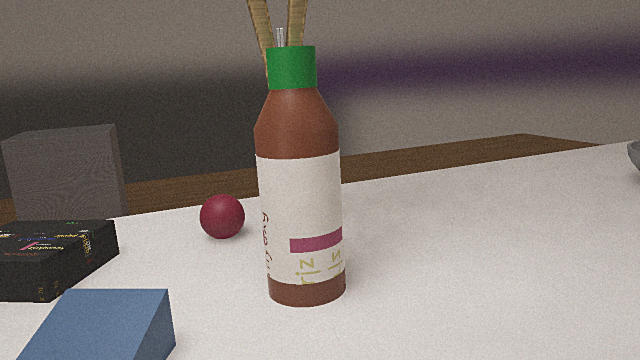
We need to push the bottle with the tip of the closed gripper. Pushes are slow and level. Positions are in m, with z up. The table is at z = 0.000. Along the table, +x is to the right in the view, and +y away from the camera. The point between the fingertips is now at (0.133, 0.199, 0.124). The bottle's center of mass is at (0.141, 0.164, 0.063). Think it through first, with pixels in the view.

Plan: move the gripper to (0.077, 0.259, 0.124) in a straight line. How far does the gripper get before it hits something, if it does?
Path of the gripper's tip: (283, 89) to (218, 90)
Height above the table: 0.124 m to 0.124 m
Nothing is in the way.
Answer: All the way
